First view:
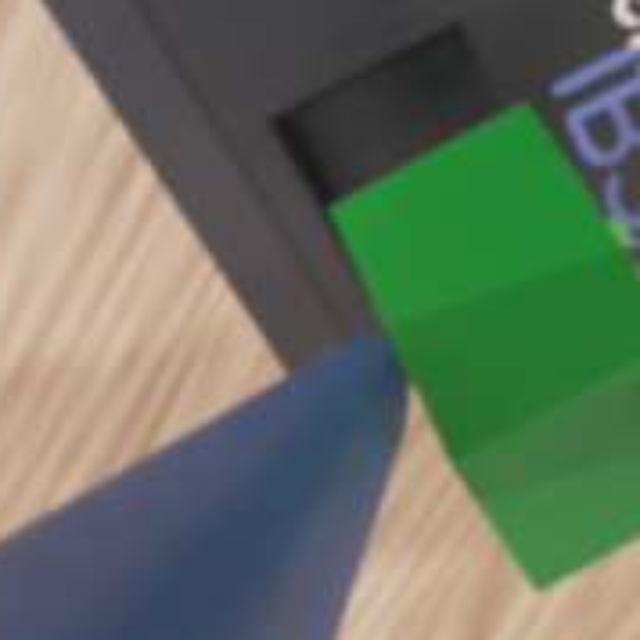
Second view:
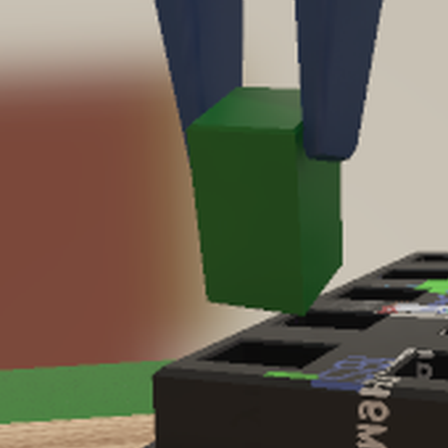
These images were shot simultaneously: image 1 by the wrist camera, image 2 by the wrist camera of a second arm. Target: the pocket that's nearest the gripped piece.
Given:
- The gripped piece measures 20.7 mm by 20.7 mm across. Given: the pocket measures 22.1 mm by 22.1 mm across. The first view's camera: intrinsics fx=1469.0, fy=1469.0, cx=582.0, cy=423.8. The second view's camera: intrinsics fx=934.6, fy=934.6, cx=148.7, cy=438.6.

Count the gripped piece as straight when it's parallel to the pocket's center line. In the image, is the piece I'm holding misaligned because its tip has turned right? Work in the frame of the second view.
Yes
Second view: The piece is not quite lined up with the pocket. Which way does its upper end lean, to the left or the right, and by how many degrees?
To the left, 3°
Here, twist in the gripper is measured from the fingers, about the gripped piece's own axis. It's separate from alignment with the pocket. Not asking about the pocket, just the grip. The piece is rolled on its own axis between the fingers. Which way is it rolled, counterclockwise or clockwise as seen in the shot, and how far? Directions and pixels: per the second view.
Counterclockwise, 18°
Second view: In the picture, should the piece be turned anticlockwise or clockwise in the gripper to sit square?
clockwise
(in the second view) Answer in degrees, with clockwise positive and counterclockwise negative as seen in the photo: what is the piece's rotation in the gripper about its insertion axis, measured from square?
-18°
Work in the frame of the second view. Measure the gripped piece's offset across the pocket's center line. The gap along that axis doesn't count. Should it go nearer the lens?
No
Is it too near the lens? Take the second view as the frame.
Yes
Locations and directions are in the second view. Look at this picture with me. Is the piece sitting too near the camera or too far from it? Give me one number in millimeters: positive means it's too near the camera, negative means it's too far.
+4 mm
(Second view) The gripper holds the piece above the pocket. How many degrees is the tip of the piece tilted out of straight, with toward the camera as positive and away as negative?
-20°
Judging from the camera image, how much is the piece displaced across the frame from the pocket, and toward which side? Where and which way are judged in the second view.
1 mm toward the right
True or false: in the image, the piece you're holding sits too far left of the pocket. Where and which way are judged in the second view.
False
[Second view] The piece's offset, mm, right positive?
1 mm
